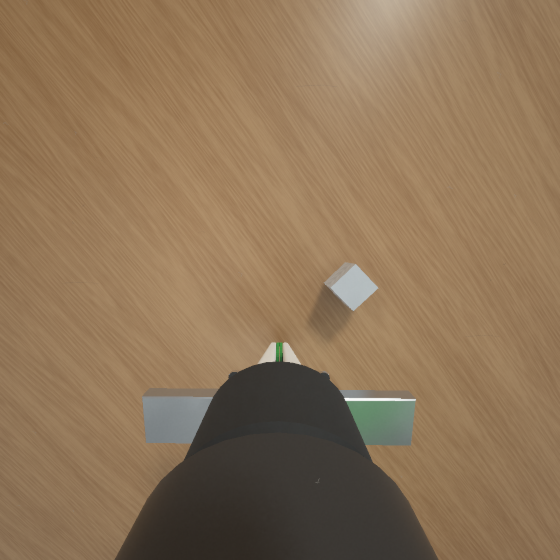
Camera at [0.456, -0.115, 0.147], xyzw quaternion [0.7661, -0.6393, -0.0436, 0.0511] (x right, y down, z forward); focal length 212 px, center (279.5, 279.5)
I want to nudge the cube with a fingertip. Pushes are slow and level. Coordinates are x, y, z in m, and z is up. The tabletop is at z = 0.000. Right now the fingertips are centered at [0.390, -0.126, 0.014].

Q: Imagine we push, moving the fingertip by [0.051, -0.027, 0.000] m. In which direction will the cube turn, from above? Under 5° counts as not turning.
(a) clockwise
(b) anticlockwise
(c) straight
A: a

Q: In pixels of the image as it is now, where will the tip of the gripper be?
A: [336, 285]
